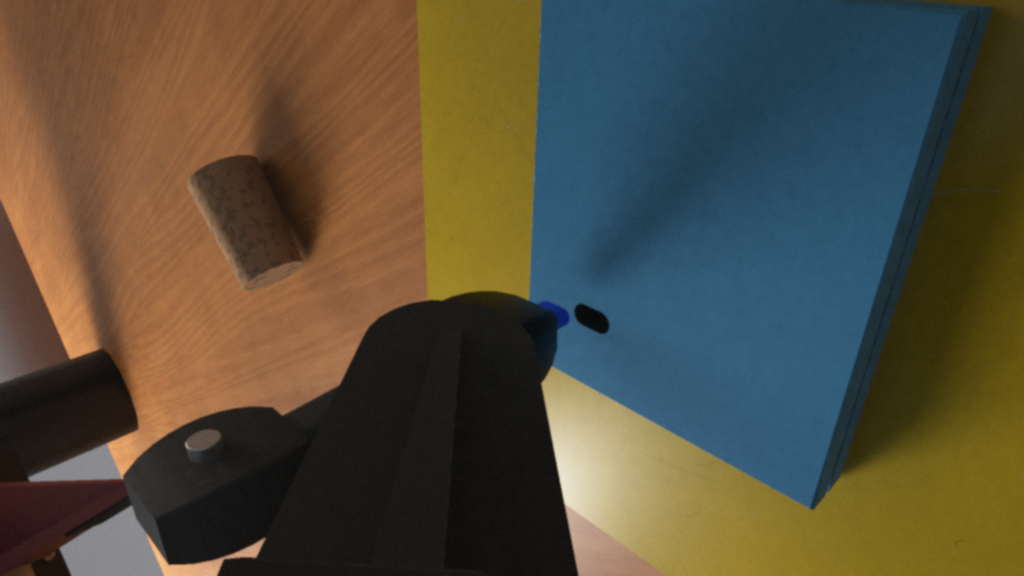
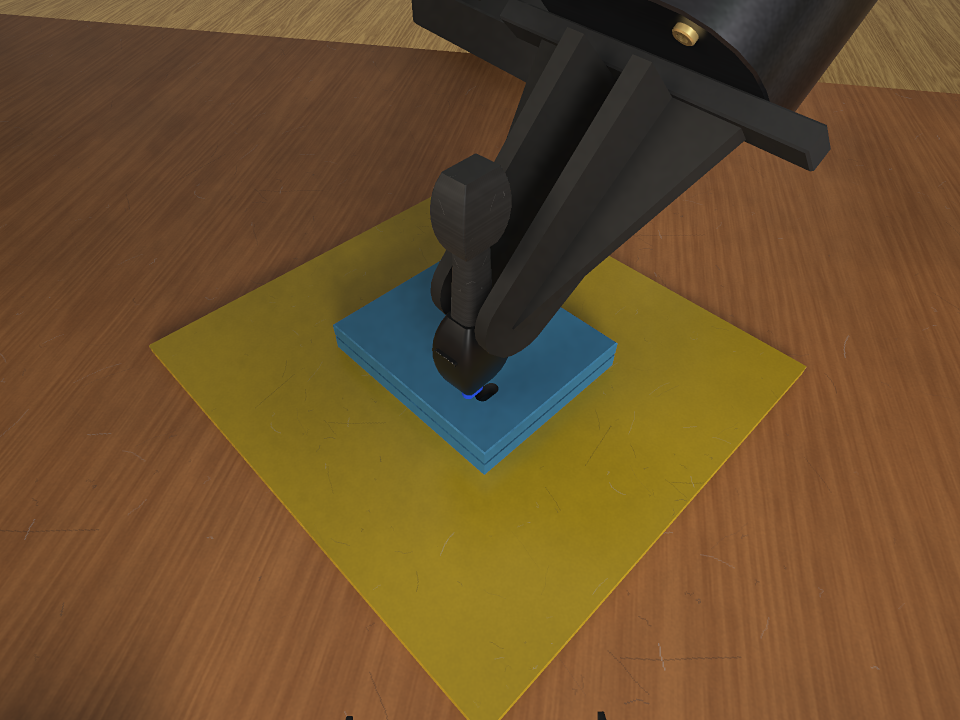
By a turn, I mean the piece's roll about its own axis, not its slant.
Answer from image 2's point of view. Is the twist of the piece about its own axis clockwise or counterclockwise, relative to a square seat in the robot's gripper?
counterclockwise
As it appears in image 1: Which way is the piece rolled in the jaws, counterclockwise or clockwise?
counterclockwise
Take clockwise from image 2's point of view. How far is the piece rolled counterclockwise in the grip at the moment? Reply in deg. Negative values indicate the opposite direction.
8
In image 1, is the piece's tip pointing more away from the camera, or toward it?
away
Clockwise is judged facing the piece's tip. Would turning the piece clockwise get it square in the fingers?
no
